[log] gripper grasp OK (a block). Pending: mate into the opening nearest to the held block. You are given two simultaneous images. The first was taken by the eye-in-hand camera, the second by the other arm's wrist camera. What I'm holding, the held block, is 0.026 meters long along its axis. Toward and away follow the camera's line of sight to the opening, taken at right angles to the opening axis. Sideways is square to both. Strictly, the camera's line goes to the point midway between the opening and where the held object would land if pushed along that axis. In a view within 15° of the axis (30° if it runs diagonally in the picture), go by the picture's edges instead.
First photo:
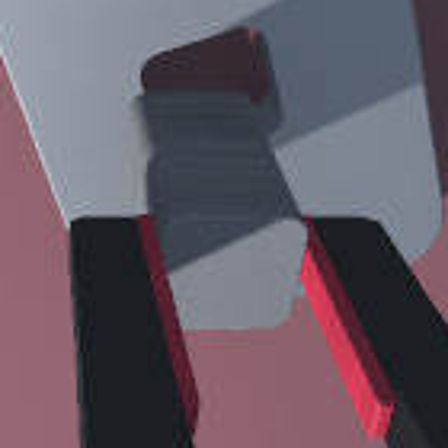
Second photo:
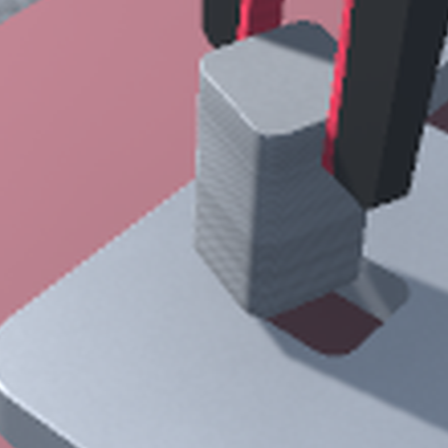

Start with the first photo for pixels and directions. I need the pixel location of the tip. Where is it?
x=185, y=143
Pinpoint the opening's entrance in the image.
x=212, y=96
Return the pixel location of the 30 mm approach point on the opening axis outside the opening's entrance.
x=268, y=232
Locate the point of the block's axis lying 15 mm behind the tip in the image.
x=209, y=214
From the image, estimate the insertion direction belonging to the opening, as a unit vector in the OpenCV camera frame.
[0.00, -0.55, 0.84]
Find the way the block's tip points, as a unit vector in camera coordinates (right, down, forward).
[-0.01, -0.58, 0.81]
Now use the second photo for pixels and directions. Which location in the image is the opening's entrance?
x=322, y=291
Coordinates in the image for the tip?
x=275, y=257
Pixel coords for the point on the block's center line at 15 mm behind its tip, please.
x=283, y=156
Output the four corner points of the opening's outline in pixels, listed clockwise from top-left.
x=223, y=293, x=308, y=223, x=420, y=289, x=337, y=365
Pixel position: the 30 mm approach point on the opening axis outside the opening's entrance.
x=354, y=77
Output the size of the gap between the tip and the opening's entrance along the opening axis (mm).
4
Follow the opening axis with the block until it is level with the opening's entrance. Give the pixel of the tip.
x=272, y=283
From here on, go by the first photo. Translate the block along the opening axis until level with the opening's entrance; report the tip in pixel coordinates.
x=180, y=127
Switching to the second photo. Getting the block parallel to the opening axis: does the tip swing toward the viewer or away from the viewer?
toward
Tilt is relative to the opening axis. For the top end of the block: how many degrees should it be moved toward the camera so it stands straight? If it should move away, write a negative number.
-2°
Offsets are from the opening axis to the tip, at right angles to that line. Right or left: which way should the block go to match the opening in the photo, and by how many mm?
Right, 6 mm
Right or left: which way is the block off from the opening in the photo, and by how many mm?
Left, 6 mm
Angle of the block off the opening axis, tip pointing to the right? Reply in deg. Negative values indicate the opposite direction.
2
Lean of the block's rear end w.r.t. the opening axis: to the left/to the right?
left
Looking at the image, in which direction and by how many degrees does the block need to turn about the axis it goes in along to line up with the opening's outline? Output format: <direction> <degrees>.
counterclockwise 20
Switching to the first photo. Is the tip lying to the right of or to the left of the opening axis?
left
